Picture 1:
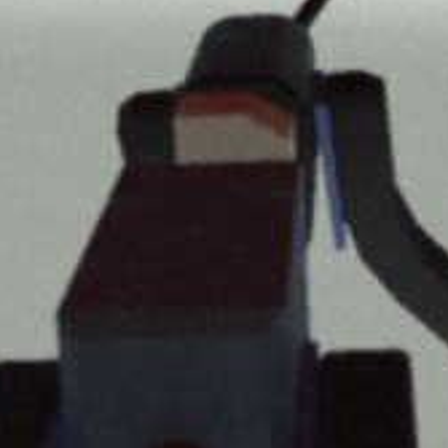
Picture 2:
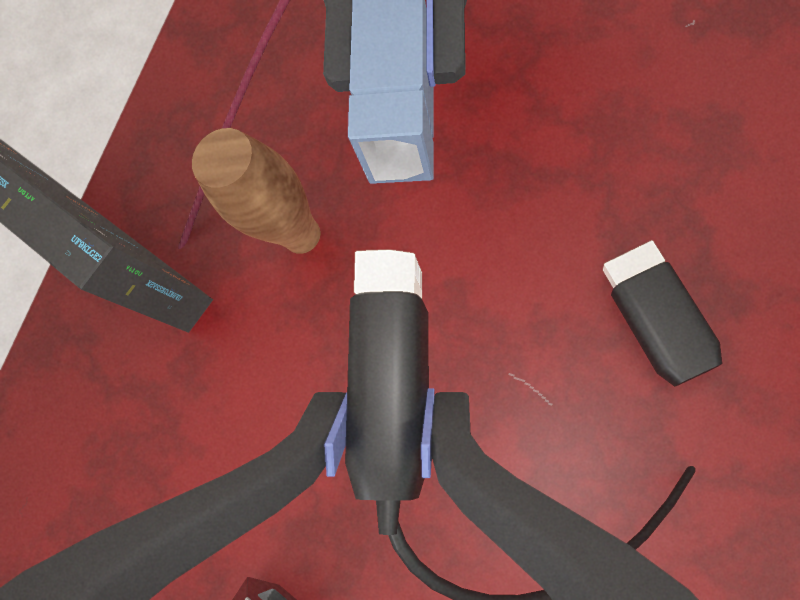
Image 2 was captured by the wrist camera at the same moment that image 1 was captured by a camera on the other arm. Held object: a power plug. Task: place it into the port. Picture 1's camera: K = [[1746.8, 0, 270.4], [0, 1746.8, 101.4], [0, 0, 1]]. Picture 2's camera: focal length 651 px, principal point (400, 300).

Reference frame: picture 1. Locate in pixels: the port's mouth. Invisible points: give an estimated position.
(220, 283)
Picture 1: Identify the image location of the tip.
(236, 202)
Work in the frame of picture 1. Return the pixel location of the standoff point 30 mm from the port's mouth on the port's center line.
(242, 177)
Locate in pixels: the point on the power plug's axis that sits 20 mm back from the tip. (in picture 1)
(249, 143)
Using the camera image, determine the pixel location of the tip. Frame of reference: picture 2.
(391, 263)
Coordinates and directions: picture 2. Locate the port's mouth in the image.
(393, 161)
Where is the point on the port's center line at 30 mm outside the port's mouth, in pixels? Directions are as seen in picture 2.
(391, 303)
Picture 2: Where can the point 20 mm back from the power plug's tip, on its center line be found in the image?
(390, 365)
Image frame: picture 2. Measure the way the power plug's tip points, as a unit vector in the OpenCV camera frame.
[0.01, -0.97, 0.25]
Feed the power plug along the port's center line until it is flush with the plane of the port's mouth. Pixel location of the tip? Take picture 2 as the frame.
(393, 161)
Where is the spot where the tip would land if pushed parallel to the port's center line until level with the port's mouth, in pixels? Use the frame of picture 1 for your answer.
(218, 283)
